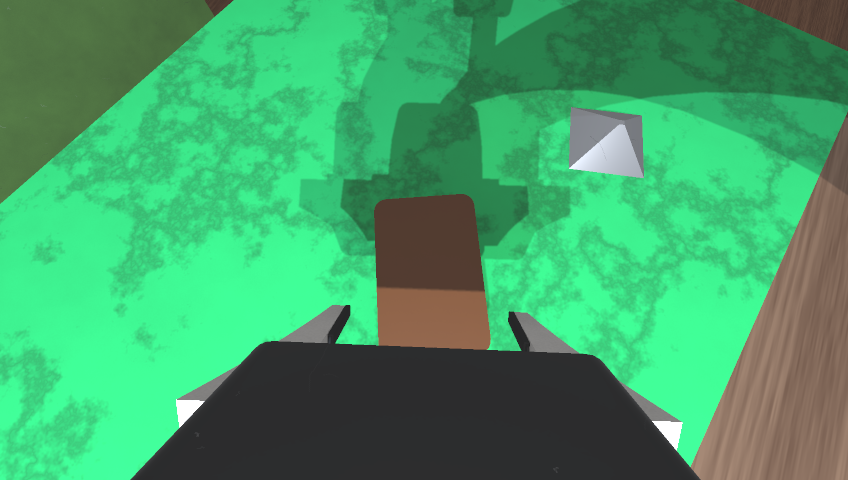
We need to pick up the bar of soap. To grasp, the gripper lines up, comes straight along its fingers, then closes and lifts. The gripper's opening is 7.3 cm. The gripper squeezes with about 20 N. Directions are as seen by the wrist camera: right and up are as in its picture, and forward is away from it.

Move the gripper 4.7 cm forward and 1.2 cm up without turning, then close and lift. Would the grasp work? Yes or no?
Yes

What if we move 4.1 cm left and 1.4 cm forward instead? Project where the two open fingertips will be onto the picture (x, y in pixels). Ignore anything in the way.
[273, 304] and [418, 310]

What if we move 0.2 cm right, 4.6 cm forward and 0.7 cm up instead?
[369, 283] and [493, 287]
